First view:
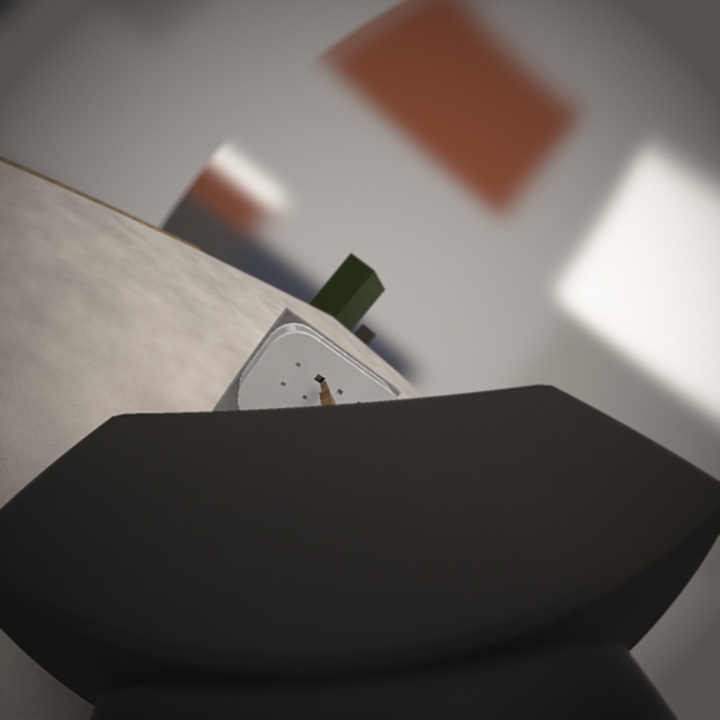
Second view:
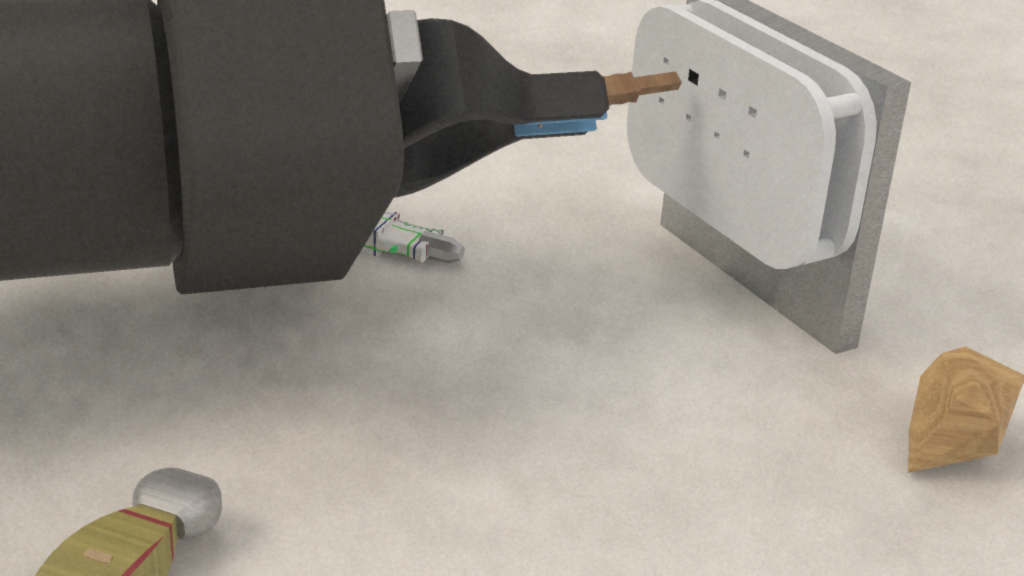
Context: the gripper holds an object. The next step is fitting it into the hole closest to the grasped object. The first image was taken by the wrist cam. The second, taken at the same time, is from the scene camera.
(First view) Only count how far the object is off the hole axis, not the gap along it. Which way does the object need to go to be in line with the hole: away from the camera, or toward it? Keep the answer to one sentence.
It needs to go toward the camera.

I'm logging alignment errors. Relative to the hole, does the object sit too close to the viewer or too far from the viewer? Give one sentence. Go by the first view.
It sits too far from the viewer.

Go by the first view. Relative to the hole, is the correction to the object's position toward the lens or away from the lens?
Toward the lens

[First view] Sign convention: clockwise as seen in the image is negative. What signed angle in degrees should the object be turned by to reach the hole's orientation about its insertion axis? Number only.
27

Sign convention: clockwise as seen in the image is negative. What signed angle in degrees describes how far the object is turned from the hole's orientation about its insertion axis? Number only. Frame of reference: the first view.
-27

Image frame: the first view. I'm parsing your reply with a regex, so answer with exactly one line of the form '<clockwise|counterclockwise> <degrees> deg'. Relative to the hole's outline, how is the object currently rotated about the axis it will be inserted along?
clockwise 27 deg

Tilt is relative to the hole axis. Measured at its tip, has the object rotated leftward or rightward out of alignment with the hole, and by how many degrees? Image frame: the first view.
Rightward, 5°

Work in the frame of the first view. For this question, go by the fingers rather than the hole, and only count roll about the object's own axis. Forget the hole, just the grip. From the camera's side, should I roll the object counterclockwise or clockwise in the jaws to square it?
clockwise

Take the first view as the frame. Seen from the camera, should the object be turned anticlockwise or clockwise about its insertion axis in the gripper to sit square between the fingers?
Clockwise

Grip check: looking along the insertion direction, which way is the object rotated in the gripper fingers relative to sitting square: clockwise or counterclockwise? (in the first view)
Counterclockwise

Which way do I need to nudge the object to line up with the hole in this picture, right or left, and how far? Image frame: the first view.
Left, 0.9 mm

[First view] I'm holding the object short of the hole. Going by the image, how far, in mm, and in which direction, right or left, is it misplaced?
0.9 mm, right

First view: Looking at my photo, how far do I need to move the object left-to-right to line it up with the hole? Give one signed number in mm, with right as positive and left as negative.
-0.9 mm

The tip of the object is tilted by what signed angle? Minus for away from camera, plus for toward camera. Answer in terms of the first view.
-5°

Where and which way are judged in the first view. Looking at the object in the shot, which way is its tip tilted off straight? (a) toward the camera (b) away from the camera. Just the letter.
b

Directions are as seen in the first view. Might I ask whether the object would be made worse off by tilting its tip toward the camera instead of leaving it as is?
No
